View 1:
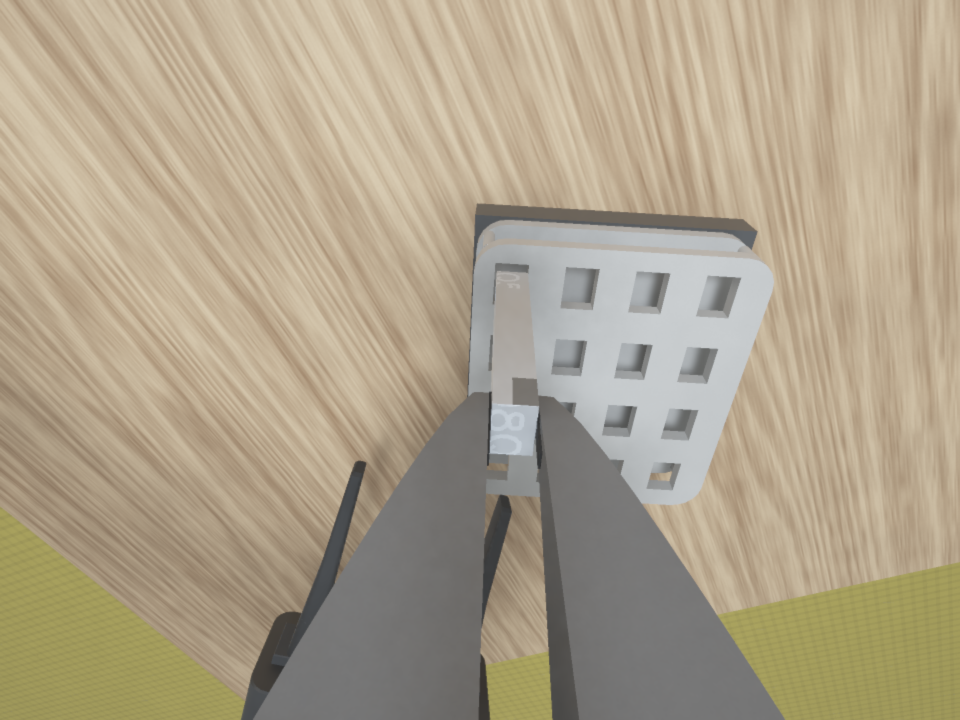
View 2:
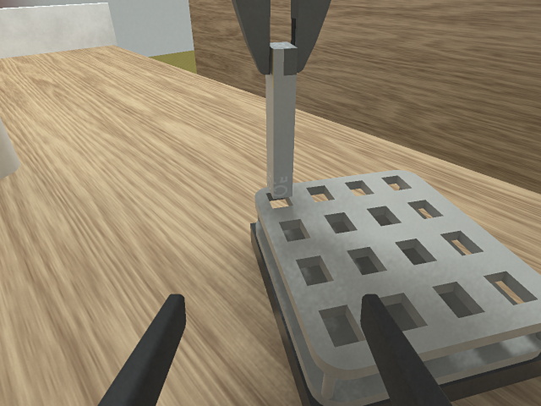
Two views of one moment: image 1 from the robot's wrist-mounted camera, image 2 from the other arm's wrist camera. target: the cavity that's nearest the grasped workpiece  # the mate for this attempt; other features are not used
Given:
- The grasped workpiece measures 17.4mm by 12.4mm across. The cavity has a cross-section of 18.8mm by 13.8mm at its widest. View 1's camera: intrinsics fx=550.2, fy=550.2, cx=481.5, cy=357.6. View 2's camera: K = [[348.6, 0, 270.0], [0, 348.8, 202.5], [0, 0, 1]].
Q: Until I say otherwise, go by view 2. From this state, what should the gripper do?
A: It's lined up and straight, so guide it straight in.
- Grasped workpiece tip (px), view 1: (510, 291)
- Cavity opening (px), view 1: (510, 285)
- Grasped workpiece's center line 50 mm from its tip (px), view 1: (511, 356)
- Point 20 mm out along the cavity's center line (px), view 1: (511, 306)
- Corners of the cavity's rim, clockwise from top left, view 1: (495, 262), (529, 264), (524, 306), (492, 304)
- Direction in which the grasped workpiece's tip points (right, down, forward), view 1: [0.04, -0.53, 0.85]
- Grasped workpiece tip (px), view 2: (279, 190)
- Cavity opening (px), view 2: (279, 199)
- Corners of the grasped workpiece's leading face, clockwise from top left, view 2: (266, 185), (284, 183), (292, 196), (273, 199)
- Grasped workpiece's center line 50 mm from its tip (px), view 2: (280, 117)
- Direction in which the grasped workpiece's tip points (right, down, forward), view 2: [0.00, 0.83, 0.56]
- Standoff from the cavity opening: 0.0065 m
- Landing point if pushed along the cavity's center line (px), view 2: (279, 199)
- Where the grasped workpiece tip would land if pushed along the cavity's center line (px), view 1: (510, 284)
